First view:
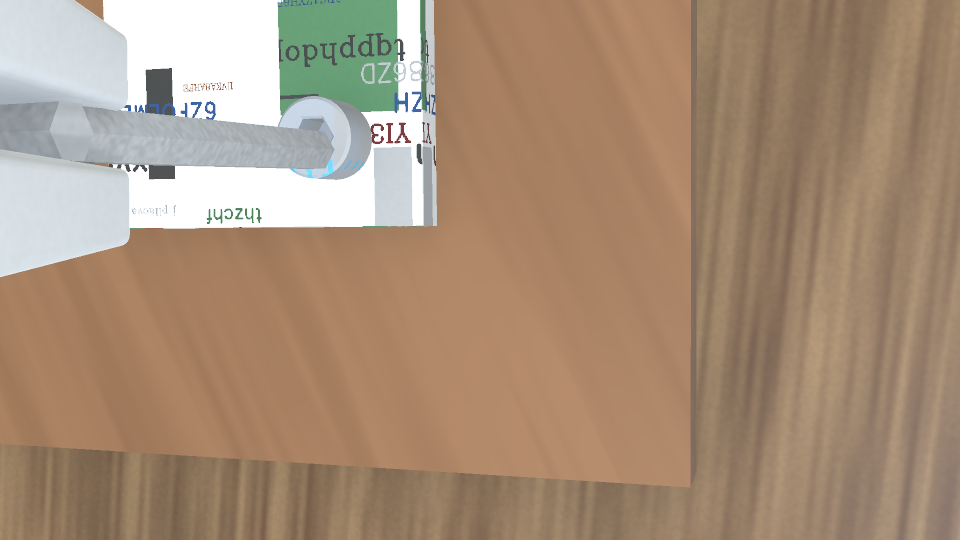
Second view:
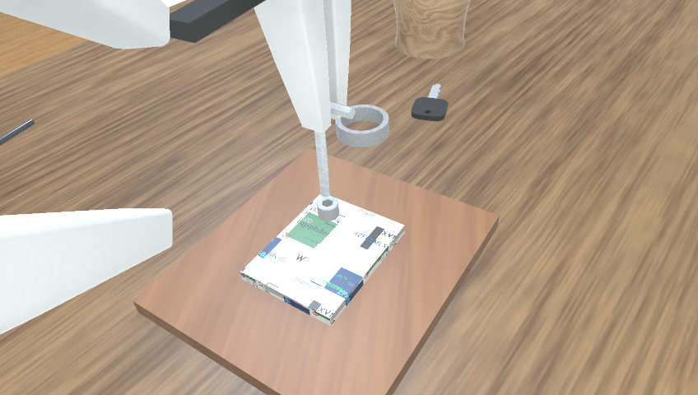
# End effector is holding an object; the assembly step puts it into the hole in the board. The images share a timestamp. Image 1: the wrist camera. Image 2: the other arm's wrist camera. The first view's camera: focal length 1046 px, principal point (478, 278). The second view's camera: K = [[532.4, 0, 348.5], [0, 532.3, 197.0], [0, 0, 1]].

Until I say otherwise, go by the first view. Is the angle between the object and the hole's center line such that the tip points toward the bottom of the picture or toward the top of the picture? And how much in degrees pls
Up, 1°
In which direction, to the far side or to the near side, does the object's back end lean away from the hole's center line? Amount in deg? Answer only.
0°
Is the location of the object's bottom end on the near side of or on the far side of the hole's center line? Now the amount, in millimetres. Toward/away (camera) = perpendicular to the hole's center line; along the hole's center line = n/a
Near side, 2 mm
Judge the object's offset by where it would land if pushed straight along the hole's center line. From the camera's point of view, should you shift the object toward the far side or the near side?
The far side
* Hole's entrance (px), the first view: (311, 137)
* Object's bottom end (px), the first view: (316, 150)
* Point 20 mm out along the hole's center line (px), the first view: (231, 125)
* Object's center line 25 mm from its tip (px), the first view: (209, 143)
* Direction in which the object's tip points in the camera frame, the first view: [0.29, -0.09, 0.95]
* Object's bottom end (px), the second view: (325, 194)
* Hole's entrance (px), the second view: (327, 202)
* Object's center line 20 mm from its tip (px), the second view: (322, 160)
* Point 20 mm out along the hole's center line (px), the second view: (323, 170)
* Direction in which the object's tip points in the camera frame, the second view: [0.04, 0.77, 0.64]
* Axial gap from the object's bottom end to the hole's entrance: 3 mm
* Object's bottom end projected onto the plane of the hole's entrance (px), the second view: (326, 199)
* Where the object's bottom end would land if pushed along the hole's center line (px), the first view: (327, 151)
